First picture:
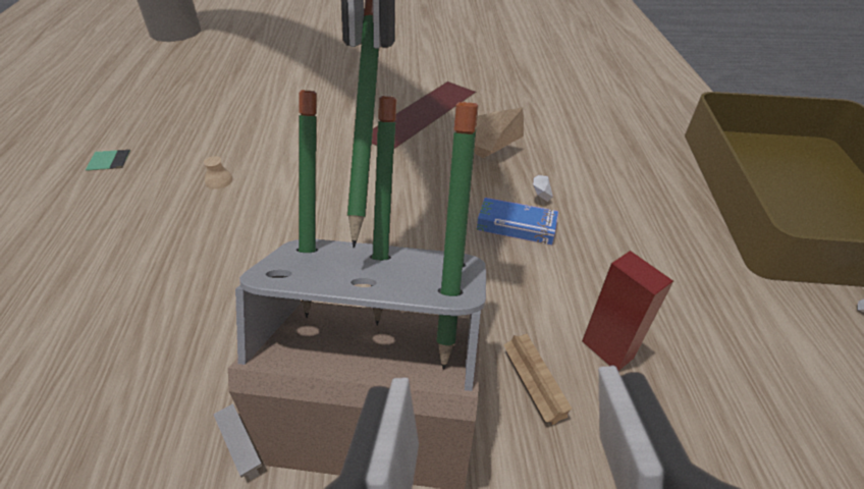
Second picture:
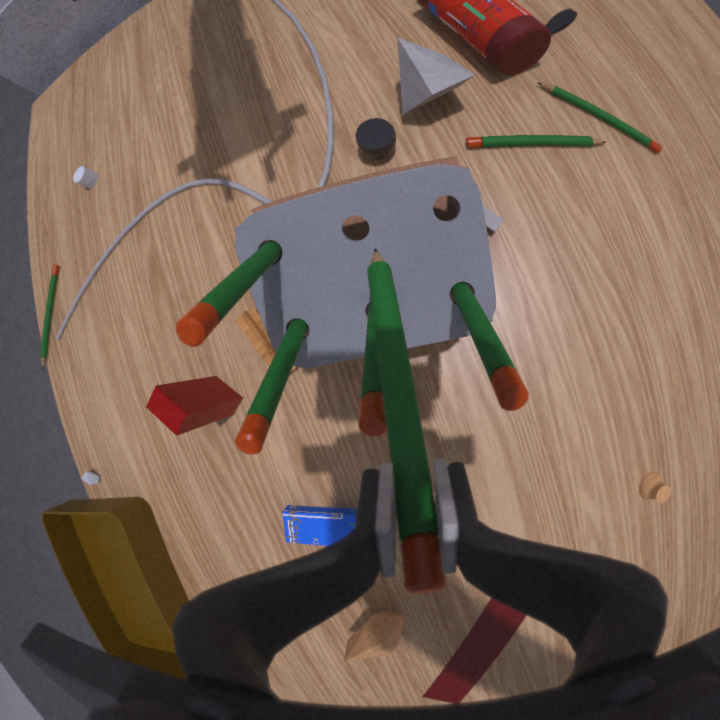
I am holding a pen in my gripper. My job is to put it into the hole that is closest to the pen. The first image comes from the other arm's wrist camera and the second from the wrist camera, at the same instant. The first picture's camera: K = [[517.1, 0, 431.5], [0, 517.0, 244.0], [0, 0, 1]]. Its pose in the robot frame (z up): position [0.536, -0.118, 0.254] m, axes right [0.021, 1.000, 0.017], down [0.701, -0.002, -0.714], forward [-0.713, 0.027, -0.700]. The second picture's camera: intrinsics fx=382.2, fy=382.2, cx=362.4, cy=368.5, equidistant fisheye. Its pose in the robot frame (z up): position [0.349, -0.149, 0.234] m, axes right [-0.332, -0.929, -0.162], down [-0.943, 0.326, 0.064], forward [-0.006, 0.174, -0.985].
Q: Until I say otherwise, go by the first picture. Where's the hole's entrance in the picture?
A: [363, 282]
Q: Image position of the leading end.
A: [353, 248]
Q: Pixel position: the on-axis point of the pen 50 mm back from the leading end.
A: [363, 127]
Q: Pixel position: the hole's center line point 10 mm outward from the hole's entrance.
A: [364, 258]
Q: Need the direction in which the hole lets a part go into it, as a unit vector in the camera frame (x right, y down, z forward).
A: [-0.07, 0.96, 0.28]
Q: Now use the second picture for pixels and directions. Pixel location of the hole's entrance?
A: [355, 228]
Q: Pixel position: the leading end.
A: [375, 249]
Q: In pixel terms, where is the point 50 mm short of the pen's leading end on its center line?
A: [393, 355]
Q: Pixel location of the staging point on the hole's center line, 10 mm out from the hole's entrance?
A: [353, 233]
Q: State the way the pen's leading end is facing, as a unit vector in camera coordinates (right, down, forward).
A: [-0.07, -0.76, 0.64]
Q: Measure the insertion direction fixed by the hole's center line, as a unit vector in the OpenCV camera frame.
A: [0.05, -0.52, 0.85]
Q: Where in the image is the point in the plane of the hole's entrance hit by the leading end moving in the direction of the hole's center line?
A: [375, 242]
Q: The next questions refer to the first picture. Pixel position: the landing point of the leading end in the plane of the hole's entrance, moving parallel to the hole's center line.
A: [352, 275]
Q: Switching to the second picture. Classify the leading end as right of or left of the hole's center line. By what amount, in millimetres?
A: right, 7.7 mm
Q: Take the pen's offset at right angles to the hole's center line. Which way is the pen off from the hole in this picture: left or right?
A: right
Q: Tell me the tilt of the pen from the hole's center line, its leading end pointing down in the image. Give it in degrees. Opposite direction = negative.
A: -18
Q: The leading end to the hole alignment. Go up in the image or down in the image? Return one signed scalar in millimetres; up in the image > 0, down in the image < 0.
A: 5.2
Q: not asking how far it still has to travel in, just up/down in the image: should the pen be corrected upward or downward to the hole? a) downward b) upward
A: b
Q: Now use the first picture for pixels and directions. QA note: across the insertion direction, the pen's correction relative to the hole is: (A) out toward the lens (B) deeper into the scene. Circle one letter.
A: A
